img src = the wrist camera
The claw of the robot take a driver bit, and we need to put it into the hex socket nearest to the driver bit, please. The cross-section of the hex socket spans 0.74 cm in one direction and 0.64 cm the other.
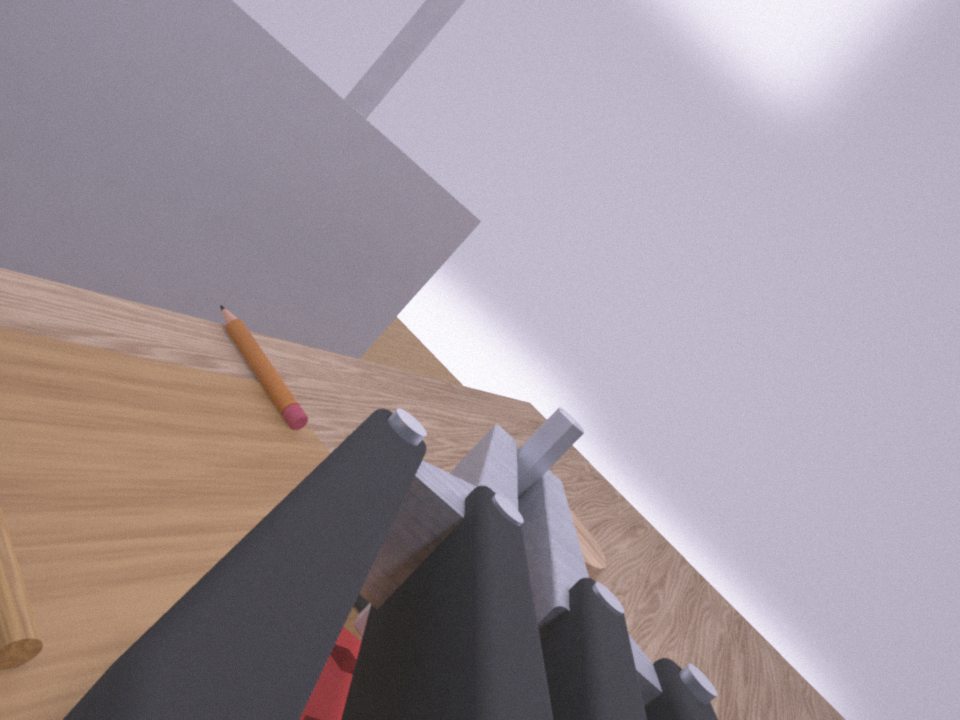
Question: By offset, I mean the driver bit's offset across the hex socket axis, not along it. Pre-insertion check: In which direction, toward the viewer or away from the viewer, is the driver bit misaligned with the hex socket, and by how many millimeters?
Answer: Toward the viewer, 4 mm

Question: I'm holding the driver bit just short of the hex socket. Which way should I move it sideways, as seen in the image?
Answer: Right.

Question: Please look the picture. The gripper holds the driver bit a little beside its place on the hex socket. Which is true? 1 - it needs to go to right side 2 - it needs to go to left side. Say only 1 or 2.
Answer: 1

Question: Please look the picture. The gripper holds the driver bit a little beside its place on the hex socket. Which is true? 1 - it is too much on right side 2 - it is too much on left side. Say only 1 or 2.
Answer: 2

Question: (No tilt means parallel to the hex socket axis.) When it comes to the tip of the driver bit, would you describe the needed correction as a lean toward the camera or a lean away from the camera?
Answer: Away

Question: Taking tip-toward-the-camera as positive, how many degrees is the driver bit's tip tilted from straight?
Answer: 1.9 degrees
